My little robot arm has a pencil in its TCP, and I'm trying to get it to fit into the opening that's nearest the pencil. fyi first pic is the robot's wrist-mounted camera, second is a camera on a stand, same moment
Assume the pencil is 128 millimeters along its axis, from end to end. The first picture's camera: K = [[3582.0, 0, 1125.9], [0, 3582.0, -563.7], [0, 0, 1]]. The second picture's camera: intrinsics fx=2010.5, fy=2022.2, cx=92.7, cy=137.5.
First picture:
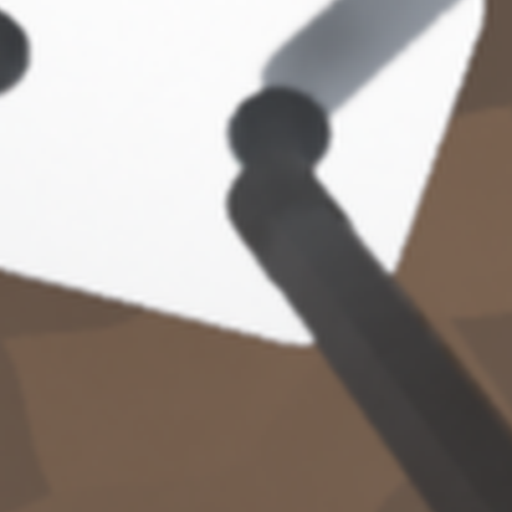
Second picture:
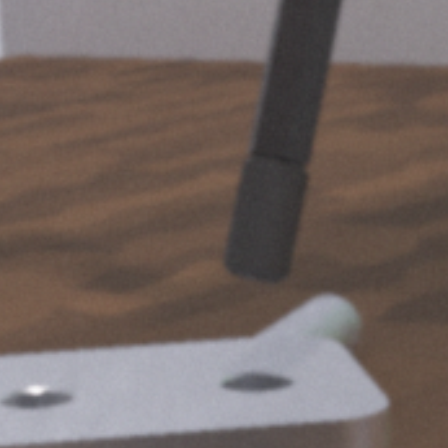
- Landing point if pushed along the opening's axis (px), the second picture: [258, 379]
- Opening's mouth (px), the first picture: [279, 134]
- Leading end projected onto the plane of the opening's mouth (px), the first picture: [284, 129]
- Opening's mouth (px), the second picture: [257, 381]
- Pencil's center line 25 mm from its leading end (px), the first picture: [357, 312]
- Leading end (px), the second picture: [253, 279]
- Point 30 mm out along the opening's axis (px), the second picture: [244, 96]
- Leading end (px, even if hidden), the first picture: [269, 194]
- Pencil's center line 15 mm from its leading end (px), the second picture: [282, 139]
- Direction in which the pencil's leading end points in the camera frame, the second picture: [-0.21, 0.97, -0.11]

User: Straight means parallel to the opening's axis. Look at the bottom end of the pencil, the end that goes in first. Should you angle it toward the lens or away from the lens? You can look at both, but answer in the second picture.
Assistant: away

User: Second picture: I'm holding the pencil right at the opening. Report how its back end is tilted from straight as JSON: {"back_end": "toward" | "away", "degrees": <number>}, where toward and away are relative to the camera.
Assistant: {"back_end": "away", "degrees": 15}
